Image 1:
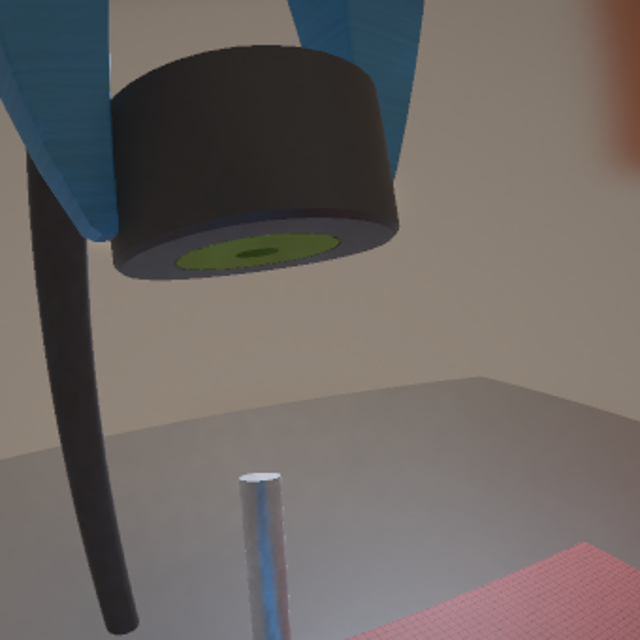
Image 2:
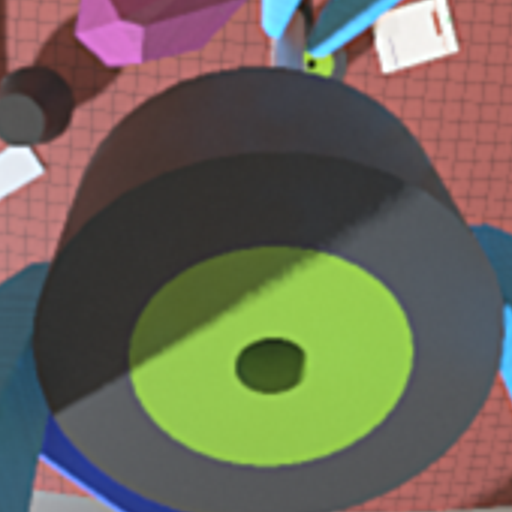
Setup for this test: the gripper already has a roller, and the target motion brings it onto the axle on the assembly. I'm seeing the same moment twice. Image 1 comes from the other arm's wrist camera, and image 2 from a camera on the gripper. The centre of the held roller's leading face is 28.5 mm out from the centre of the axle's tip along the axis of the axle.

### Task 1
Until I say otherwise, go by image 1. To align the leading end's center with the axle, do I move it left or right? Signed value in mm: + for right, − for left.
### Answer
-1
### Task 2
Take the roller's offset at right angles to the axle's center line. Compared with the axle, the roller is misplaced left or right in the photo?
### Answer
Right
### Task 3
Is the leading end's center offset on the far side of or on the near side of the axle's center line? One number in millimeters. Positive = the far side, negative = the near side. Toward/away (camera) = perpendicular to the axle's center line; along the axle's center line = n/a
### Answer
2
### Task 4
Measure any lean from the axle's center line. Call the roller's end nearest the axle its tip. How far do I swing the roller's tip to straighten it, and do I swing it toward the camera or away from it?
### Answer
2°, toward the camera
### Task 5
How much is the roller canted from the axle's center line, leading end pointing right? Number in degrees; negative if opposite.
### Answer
4
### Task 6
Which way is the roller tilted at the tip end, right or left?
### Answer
Right
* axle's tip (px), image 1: (259, 476)
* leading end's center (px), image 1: (257, 253)
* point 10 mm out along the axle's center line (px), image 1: (254, 397)
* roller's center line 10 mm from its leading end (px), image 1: (247, 180)
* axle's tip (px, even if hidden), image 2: (285, 124)
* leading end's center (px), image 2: (259, 240)
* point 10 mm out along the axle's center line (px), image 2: (284, 156)
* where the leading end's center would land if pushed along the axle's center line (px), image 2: (269, 130)
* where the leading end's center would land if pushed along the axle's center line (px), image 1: (271, 473)
